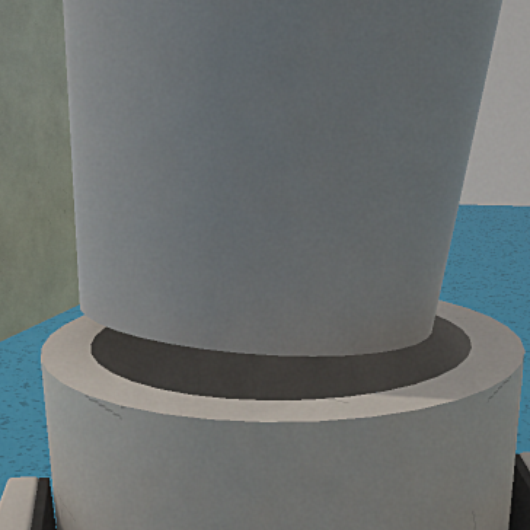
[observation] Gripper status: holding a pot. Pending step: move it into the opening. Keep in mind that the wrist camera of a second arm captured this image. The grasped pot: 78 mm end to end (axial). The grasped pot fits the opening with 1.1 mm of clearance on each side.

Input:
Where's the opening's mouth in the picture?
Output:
(278, 336)
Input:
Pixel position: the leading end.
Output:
(254, 311)
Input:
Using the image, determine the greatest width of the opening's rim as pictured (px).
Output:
380 px
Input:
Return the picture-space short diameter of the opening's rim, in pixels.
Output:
107 px
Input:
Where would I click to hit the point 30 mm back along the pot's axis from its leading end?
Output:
(273, 72)
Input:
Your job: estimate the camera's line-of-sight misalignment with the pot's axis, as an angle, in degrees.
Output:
78.4°
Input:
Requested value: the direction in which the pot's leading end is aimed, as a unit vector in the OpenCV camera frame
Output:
[-0.06, 0.96, 0.29]
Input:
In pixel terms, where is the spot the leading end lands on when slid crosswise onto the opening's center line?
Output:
(278, 318)
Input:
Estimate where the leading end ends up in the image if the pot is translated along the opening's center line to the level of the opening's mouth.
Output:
(255, 329)
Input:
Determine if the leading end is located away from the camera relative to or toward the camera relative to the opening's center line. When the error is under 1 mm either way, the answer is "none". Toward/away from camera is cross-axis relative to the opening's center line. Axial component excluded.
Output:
Away
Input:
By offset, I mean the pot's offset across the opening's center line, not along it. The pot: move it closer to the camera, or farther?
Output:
Closer
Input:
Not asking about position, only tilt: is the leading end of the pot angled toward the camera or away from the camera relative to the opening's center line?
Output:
Toward
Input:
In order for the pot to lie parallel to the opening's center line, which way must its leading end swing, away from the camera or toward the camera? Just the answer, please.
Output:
Away
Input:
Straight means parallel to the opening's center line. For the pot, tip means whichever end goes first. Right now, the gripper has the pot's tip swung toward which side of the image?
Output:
Left
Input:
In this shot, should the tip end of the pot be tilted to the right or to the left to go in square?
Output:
It should be tilted to the right.
